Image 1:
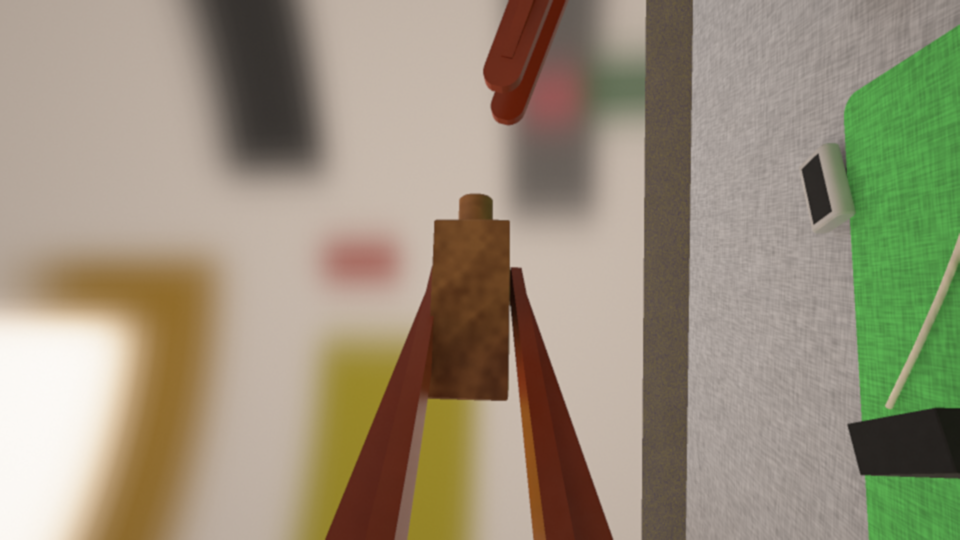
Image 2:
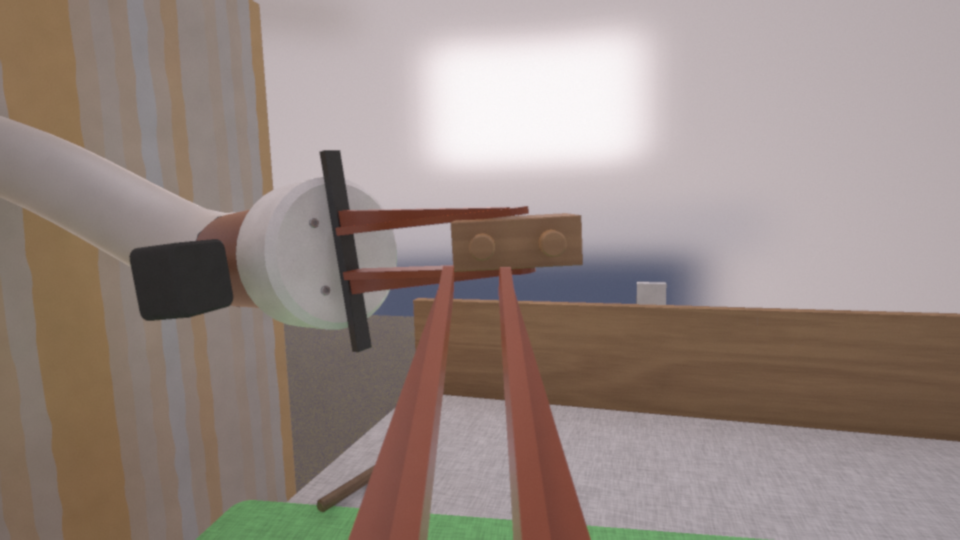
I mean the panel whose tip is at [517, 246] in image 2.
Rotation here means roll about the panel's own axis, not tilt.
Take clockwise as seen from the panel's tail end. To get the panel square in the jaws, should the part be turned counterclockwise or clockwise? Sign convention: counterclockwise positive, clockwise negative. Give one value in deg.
-4
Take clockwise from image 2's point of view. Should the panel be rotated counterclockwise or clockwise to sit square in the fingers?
Counterclockwise
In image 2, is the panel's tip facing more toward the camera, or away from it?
Toward
